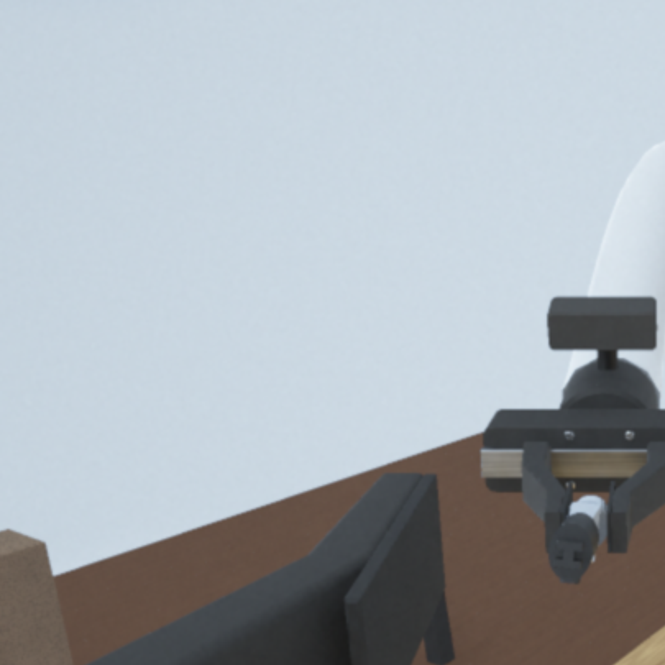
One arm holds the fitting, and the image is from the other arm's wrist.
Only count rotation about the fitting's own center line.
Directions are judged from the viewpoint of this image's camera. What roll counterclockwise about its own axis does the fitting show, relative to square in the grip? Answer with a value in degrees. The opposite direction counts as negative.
-6

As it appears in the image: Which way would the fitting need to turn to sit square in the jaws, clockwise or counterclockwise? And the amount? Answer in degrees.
6° counterclockwise

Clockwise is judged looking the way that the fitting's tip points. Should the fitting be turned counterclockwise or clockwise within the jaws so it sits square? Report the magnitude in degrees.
6° clockwise
